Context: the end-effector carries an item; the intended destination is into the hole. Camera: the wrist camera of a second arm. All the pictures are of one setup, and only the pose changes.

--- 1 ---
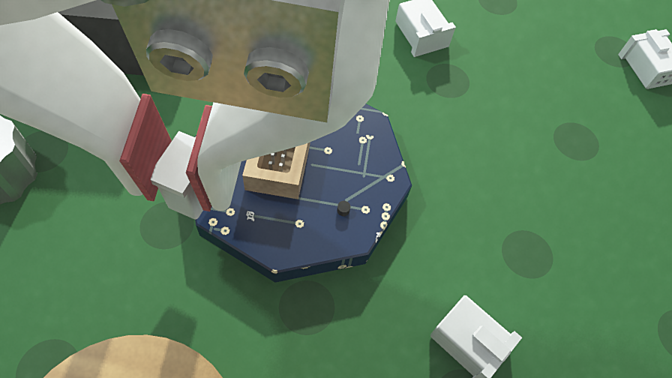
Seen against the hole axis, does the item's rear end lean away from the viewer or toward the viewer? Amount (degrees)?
1 degree toward

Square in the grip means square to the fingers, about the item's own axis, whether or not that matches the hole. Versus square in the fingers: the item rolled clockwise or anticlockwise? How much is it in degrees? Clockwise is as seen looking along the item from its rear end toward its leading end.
15 degrees clockwise

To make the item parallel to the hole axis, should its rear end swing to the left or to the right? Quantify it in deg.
2 degrees right

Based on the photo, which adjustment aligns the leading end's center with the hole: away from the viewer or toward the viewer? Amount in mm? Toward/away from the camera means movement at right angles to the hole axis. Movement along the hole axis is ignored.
8.2 mm away

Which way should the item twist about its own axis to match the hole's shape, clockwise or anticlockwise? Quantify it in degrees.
15 degrees anticlockwise

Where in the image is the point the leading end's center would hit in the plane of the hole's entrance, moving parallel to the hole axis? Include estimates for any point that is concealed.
[194, 195]

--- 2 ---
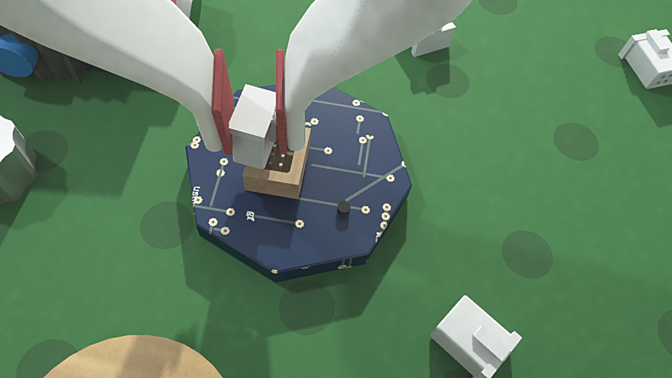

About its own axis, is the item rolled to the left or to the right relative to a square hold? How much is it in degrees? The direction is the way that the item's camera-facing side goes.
16 degrees left

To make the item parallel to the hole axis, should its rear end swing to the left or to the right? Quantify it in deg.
3 degrees left

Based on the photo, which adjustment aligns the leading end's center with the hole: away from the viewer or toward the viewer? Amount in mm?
1.1 mm toward

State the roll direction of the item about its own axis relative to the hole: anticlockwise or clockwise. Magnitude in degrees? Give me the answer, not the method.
5 degrees clockwise

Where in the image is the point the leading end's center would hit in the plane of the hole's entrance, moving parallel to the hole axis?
[255, 148]

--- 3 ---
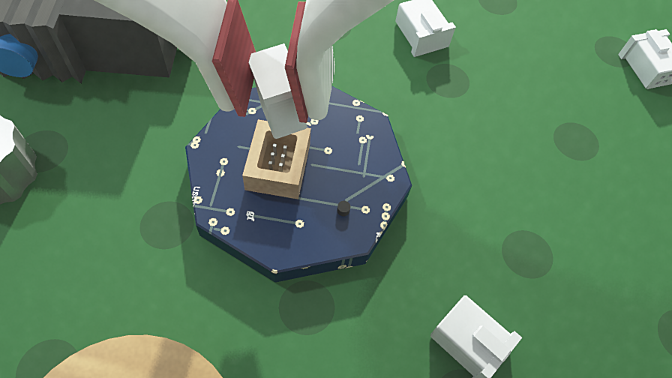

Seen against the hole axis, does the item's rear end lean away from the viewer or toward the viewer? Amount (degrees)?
1 degree away

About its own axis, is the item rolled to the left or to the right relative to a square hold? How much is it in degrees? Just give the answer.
29 degrees right

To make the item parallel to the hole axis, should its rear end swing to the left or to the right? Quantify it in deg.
7 degrees right

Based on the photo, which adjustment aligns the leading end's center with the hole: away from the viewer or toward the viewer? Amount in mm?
1.0 mm toward

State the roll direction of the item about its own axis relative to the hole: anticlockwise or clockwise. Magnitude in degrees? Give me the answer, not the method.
29 degrees anticlockwise

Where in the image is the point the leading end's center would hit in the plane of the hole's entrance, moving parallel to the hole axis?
[284, 147]

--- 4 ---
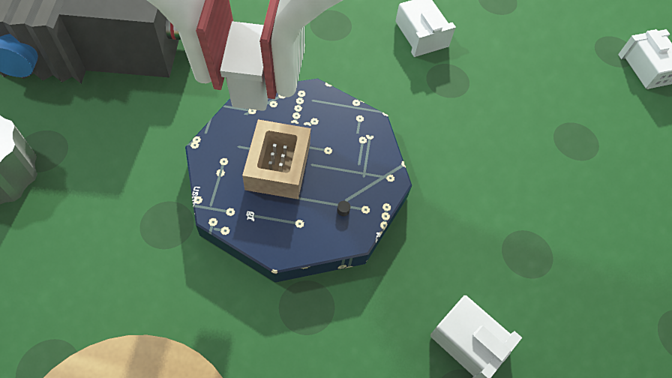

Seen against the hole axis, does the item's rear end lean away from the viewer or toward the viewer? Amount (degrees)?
6 degrees toward

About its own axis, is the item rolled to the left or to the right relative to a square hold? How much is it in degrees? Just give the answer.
3 degrees right

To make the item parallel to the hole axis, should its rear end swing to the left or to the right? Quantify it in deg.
2 degrees right

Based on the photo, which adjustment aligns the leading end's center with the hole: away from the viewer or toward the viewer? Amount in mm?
8.1 mm toward

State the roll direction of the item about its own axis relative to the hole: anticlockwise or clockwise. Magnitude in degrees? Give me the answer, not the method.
3 degrees anticlockwise

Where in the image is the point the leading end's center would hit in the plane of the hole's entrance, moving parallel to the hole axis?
[256, 124]

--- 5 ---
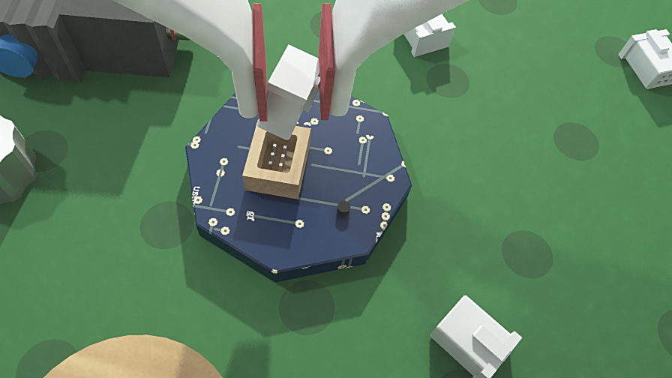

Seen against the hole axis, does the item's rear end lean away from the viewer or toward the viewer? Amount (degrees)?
3 degrees away

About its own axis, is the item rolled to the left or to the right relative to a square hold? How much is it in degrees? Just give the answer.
21 degrees left

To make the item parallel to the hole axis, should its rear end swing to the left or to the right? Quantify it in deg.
14 degrees left

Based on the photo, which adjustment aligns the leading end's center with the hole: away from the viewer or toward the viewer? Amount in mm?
1.1 mm toward

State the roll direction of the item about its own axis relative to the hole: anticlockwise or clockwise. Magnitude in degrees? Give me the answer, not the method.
9 degrees clockwise

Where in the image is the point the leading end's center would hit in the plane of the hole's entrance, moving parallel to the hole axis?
[281, 147]

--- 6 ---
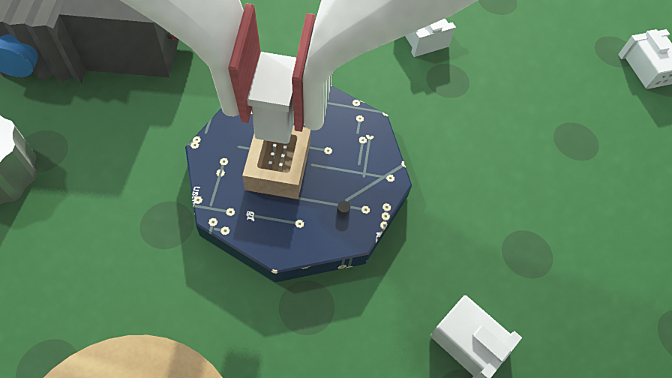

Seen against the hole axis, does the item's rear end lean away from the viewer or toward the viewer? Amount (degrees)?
0 degrees

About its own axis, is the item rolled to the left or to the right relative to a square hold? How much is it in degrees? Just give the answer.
0 degrees

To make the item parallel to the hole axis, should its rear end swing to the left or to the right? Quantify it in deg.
0 degrees

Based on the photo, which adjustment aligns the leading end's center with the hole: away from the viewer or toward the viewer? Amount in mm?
0.0 mm

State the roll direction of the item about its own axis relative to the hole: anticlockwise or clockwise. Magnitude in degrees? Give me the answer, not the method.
0 degrees

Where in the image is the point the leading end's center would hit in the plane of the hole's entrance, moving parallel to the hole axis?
[277, 151]
